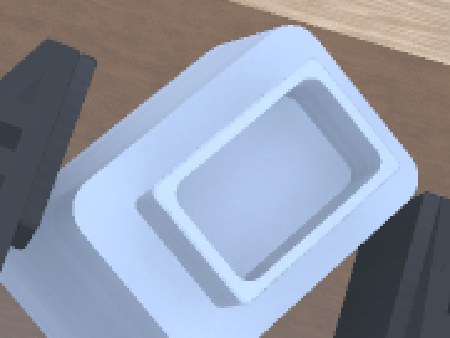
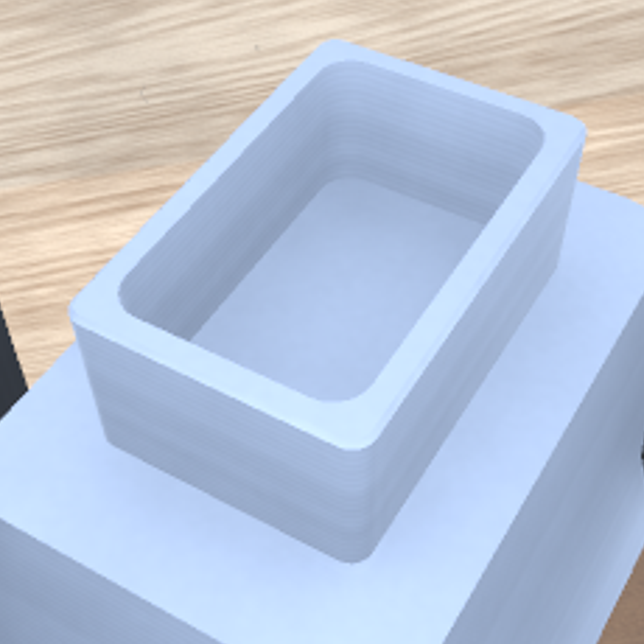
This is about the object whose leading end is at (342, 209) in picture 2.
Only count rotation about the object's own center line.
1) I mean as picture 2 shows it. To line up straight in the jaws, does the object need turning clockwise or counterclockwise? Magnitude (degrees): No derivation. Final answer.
Counterclockwise, 30.7°

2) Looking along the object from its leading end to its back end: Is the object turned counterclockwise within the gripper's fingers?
No

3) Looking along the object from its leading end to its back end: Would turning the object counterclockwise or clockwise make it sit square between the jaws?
Counterclockwise
